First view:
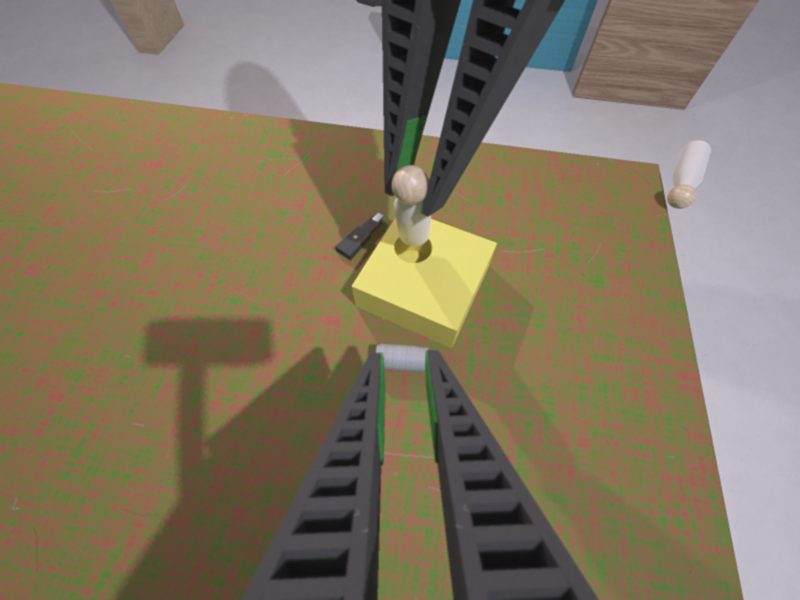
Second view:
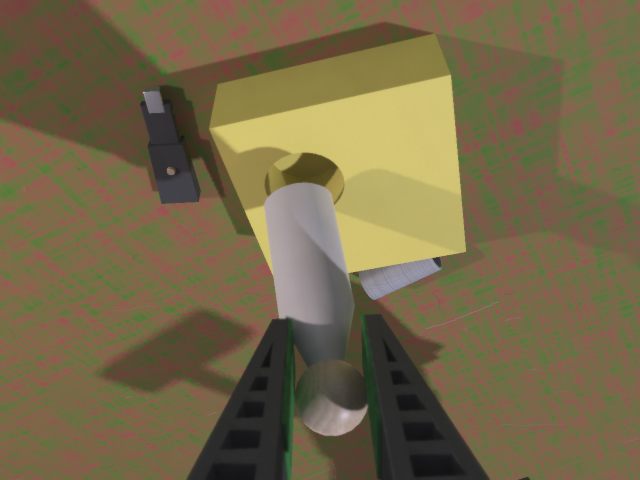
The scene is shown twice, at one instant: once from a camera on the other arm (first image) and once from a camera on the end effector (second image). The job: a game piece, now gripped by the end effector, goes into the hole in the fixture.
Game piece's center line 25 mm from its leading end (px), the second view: [309, 269]
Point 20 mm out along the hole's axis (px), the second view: [305, 224]
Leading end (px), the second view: [298, 202]
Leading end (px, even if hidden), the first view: [414, 231]
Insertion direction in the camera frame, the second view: [-0.03, -0.70, 0.72]
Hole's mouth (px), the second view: [304, 185]
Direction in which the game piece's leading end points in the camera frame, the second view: [-0.16, -0.86, 0.49]

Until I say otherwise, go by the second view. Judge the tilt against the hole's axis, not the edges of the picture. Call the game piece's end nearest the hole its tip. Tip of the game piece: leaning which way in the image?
Left

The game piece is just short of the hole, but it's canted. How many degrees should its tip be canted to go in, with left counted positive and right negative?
-8°
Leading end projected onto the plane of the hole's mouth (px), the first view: [413, 242]

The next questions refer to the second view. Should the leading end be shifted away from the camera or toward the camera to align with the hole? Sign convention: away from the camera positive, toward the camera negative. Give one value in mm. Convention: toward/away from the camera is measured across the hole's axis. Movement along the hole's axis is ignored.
3

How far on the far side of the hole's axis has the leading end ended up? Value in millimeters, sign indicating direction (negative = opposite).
-3
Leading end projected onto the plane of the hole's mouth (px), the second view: [298, 177]
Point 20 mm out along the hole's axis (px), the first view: [414, 229]
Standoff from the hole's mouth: 13 mm
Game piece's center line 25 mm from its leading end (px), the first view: [413, 216]
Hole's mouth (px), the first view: [413, 247]

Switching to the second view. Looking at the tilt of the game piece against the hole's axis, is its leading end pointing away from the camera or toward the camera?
Toward

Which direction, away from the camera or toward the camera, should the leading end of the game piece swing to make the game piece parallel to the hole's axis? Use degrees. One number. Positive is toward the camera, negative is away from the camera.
-16
